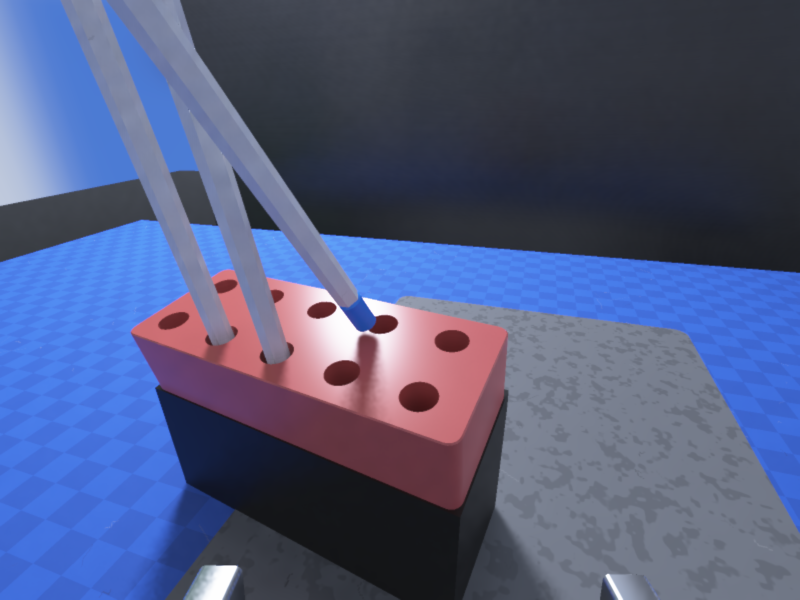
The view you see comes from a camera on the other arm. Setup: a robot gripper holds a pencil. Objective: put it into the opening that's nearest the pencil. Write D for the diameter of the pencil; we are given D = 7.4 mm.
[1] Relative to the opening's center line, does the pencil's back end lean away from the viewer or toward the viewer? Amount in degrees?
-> toward, 13°
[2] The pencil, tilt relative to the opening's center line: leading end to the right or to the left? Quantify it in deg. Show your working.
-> Leading end at x=366, y=324
50 mm back along its center line: x=280, y=203
If it were straight, that would be at x=340, y=168
The difference has a component of 62.0 px to the left
At about 4.1 px/mm, that's 62.0 / 4.1 = 15.1 mm
Its back end leans asin(15.1 / 50) = 18° that way, so its leading end points to the right
Final answer: right, 18°
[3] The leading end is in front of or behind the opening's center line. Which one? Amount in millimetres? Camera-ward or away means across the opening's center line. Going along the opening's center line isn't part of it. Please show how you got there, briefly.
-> Leading end at x=366, y=324, opening at x=382, y=324
Gap along the axis ≈ 2.3 mm
Pushed straight in, it lands at x=367, y=329
Its miss has a component of 3.3 px toward the viewer
Scale that way ≈ 1.84 px/mm
Offset = 3.3 / 1.84 = 1.8 mm
Final answer: in front, 1.8 mm
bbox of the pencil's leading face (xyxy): [358, 317, 374, 331]
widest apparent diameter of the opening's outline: 32 px
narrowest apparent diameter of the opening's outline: 19 px
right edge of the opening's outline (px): x=398, y=321
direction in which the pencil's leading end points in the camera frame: [0.36, 0.61, 0.71]
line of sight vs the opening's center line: 53°
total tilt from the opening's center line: 22°
